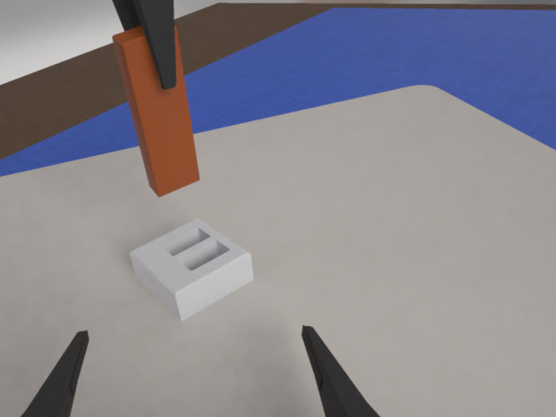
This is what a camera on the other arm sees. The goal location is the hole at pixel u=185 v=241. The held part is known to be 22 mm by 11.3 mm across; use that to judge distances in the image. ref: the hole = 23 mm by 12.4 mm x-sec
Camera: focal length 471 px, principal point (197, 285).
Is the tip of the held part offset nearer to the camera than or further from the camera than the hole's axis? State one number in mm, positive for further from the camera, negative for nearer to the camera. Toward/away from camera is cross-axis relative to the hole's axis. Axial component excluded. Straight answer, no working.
6.2

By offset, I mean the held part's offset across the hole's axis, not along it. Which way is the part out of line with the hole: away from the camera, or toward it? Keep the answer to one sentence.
It is out of line away from the camera.

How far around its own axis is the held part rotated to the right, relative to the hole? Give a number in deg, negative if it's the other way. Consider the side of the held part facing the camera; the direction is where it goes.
-7

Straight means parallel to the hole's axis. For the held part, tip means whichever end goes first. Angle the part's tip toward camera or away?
toward

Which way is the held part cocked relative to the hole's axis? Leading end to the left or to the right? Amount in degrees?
0°

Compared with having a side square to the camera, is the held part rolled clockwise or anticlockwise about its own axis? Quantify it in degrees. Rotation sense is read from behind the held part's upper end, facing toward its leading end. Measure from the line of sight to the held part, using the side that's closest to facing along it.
19° anticlockwise
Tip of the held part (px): (174, 183)
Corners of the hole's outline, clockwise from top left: (160, 246), (197, 227), (211, 236), (173, 256)
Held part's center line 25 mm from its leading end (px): (165, 136)
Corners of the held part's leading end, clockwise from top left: (151, 187), (189, 170), (198, 180), (159, 197)
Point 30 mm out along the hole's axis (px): (174, 188)
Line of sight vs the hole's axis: 56°
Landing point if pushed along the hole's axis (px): (185, 234)
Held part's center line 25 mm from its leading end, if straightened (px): (164, 133)
